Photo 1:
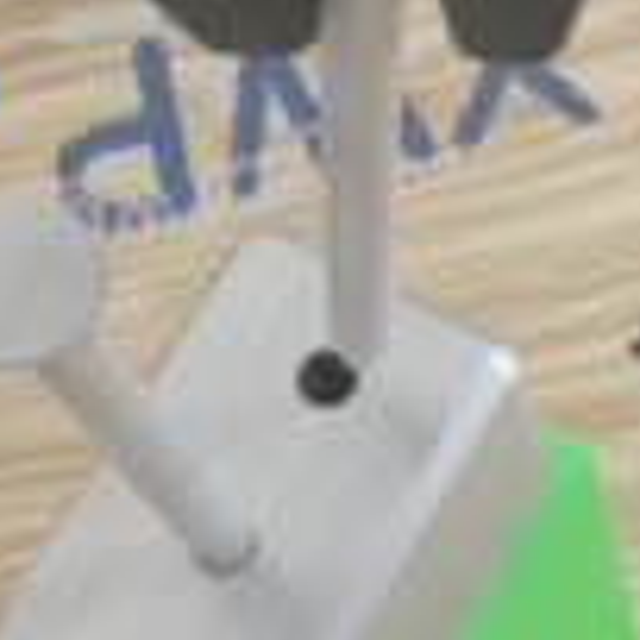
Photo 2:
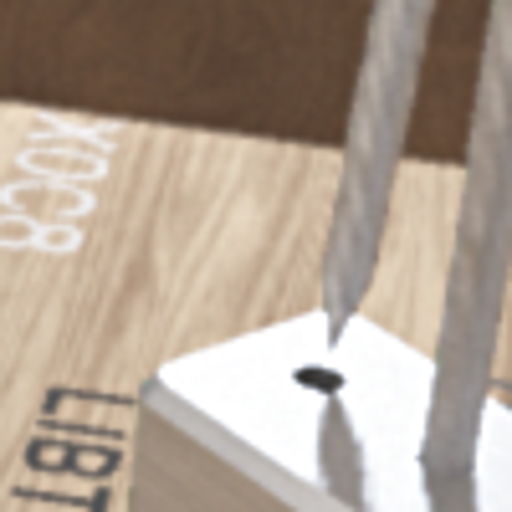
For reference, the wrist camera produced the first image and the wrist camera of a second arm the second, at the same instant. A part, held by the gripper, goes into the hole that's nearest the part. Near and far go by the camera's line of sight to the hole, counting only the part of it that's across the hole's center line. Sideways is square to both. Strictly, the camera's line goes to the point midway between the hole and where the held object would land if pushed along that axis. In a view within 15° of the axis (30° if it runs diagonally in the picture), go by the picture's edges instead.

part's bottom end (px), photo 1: (360, 370)
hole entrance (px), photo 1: (327, 377)
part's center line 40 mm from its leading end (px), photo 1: (359, 106)
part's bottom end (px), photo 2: (330, 351)
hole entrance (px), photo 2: (319, 378)
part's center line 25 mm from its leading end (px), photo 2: (390, 67)
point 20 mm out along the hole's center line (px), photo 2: (348, 164)
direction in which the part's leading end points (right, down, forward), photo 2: [-0.17, 0.93, 0.34]
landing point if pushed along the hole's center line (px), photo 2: (329, 364)
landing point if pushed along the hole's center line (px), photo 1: (363, 377)
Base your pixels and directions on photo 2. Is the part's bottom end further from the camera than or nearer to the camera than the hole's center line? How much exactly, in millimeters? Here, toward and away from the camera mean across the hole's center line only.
further, 2.6 mm
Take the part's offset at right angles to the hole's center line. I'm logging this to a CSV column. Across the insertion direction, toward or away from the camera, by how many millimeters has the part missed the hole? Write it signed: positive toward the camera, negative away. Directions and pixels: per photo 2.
-2.6
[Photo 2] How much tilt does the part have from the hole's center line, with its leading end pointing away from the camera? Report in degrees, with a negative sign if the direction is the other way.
-11
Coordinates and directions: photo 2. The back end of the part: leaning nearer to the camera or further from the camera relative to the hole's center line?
further
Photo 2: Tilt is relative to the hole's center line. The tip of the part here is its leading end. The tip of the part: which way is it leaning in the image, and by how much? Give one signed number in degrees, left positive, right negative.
4°
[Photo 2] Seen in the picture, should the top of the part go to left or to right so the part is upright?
left
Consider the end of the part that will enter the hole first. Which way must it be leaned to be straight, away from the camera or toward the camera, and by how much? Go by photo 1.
Toward the camera, 6°
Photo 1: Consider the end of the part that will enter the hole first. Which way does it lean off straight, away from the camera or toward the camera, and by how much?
Away from the camera, 6°
